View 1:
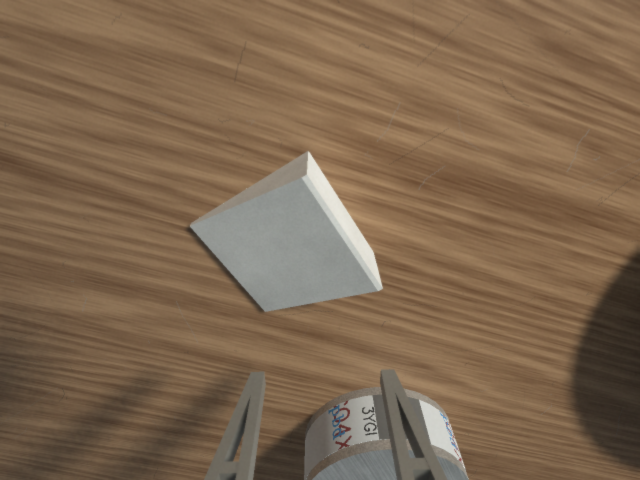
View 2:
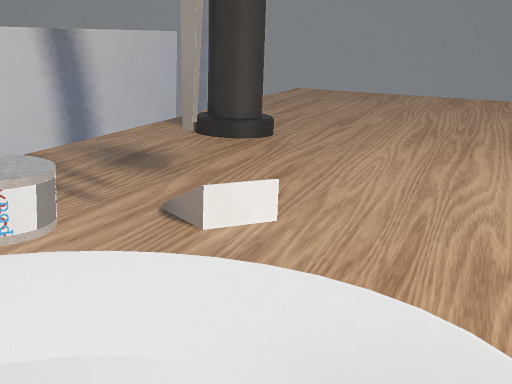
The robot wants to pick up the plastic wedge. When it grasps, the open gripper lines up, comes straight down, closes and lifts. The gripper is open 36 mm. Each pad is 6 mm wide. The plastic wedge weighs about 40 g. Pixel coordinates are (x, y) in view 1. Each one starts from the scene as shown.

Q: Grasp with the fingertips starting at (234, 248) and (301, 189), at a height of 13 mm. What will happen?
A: A finger hits the plastic wedge on the way in.

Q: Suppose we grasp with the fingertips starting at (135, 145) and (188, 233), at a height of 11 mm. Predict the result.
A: The fingers miss it, and close on air.
